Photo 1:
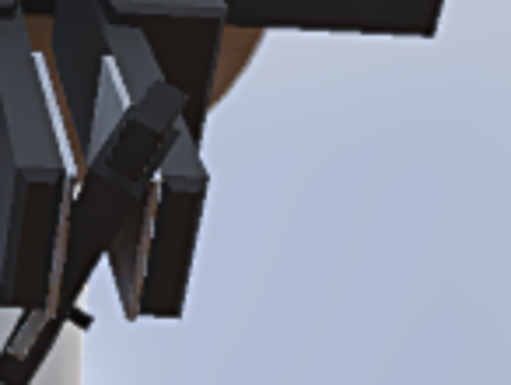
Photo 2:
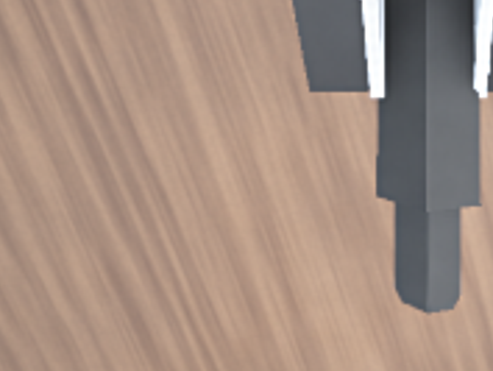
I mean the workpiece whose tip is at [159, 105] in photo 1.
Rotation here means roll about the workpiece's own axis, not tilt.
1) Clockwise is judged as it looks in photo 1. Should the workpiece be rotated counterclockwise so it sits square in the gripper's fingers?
yes
